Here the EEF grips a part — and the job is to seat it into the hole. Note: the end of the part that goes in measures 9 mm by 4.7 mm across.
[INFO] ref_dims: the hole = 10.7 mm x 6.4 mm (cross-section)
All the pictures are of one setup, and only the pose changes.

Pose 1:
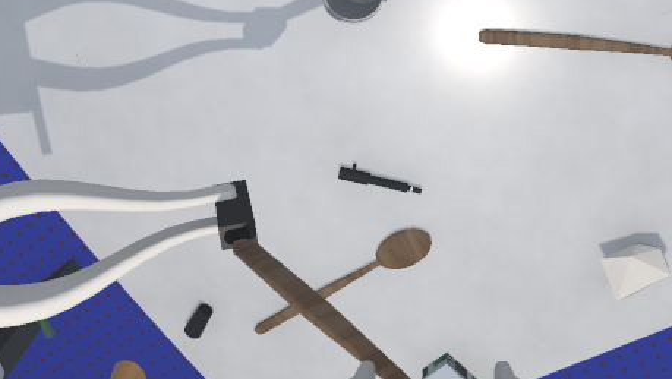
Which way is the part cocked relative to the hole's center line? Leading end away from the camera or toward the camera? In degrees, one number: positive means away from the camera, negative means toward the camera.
0.4
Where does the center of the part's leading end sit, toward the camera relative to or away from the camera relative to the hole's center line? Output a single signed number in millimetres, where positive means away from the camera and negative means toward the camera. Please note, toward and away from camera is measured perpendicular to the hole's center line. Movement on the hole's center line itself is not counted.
2
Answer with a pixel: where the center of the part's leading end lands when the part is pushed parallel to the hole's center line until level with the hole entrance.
(239,239)
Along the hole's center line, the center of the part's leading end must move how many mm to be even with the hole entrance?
3 mm

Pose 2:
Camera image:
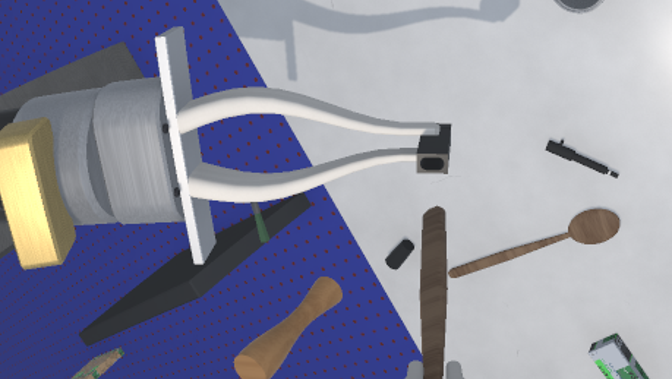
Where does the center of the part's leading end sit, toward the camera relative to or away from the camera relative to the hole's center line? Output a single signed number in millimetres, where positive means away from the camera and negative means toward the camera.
-1
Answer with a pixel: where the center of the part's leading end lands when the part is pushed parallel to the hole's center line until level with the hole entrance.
(440,162)
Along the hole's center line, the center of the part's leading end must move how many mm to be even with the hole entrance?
49 mm

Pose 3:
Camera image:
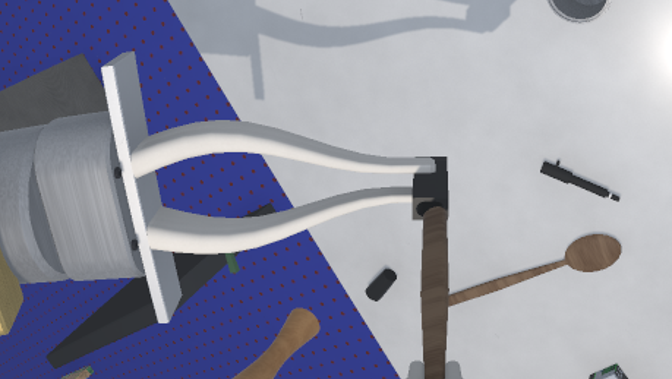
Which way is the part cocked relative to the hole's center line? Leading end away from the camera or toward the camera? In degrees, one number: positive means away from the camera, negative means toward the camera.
0.0
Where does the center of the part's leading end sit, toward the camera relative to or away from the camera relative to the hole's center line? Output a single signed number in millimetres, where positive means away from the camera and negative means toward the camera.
1
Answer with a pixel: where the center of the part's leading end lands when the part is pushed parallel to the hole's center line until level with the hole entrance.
(435,210)
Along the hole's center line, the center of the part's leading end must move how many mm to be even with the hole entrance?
0 mm

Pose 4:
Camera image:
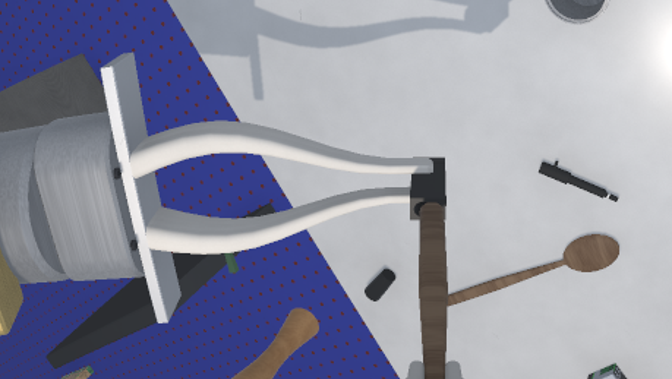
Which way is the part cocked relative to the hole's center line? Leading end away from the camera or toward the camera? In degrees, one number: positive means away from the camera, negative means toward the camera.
-1.2
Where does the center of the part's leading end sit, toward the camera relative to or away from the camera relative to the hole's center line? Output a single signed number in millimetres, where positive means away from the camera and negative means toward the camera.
-2
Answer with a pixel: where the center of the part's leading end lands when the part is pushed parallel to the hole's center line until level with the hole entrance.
(431,204)
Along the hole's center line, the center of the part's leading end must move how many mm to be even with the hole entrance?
1 mm

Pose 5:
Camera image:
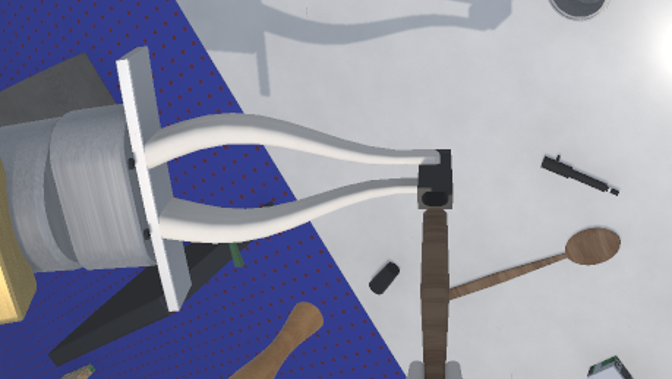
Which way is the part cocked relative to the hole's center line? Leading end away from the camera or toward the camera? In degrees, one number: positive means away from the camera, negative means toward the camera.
0.0
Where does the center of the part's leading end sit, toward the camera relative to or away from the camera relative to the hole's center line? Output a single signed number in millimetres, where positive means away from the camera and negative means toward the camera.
0
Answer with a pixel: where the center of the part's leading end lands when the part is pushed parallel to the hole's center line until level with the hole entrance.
(435,198)
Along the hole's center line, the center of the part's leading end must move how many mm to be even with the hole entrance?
11 mm

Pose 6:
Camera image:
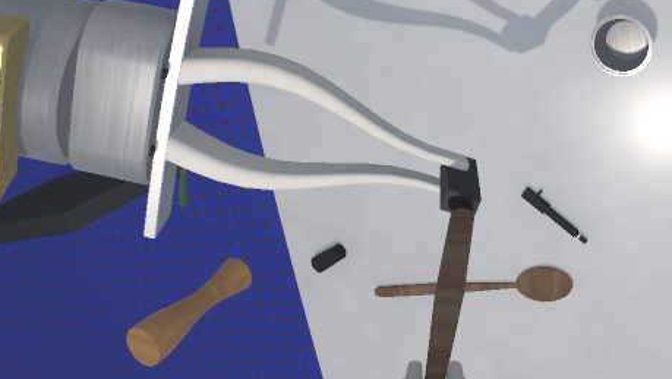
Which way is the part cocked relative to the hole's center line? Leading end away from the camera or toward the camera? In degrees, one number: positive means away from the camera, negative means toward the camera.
0.7
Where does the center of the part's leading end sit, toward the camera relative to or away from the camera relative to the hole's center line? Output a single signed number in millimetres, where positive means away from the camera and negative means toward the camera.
-2
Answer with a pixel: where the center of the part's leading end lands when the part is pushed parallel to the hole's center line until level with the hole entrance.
(462,200)
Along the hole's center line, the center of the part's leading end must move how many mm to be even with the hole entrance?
10 mm

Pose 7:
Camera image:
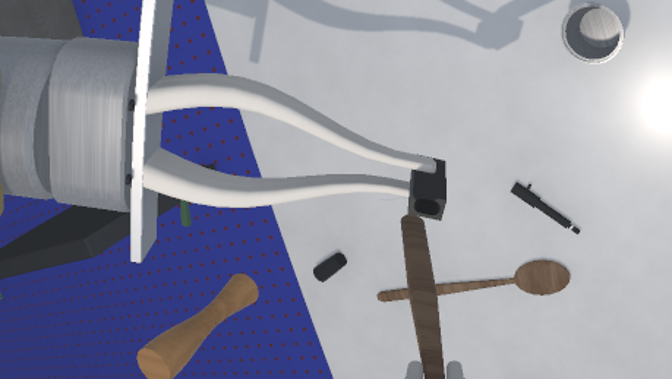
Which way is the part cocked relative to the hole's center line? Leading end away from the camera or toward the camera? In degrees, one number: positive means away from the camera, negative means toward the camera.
2.0
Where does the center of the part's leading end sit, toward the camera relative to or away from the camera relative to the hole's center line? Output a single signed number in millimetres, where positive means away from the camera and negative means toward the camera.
-1
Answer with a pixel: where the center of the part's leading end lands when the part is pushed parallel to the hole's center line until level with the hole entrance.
(412,203)
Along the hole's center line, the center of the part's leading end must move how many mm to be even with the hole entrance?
13 mm
